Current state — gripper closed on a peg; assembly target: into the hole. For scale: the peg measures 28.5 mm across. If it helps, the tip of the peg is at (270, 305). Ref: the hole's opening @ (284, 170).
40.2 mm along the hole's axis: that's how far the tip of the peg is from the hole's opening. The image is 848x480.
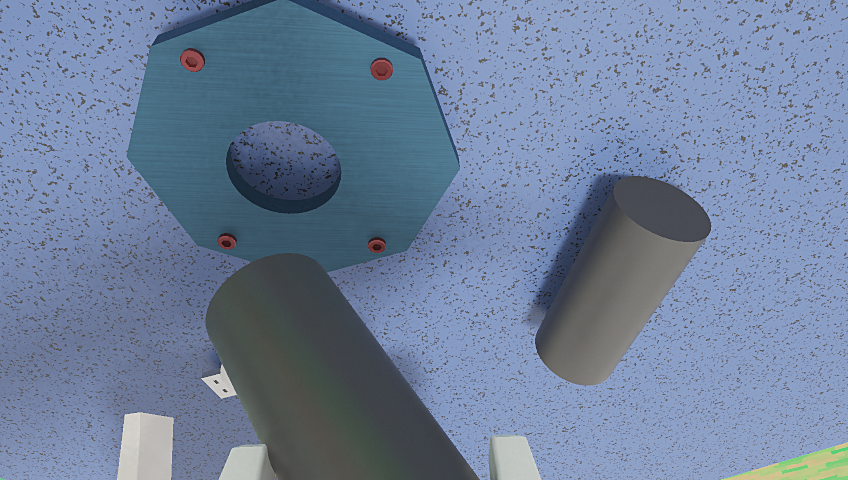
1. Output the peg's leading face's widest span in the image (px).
133
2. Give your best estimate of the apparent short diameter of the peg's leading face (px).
88
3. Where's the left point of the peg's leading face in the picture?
(205, 315)
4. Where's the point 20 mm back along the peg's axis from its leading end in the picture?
(308, 368)
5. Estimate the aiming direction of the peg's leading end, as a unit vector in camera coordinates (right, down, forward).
[-0.54, -0.56, 0.64]
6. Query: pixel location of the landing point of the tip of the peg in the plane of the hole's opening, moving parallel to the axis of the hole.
(292, 193)
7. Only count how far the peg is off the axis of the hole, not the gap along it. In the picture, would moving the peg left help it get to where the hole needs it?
Yes
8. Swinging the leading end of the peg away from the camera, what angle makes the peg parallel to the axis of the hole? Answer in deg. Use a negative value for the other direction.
-11
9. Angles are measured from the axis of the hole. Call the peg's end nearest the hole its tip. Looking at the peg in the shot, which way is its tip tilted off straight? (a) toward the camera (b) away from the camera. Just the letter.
b
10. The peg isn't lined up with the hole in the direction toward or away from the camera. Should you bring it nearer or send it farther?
Nearer
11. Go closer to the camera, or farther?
Closer.
